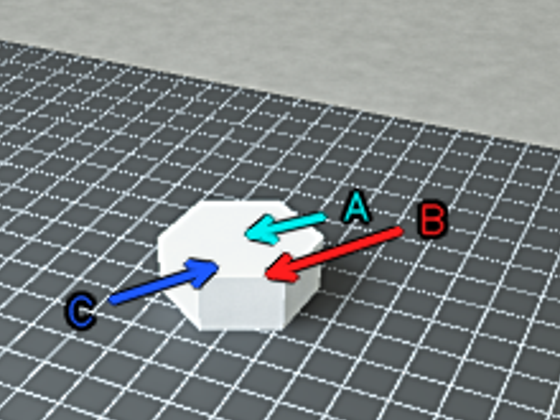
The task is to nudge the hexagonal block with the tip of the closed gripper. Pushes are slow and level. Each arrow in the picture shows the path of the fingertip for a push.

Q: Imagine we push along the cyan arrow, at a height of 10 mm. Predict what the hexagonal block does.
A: It slides, and turns counterclockwise by about 20° (seen from above).
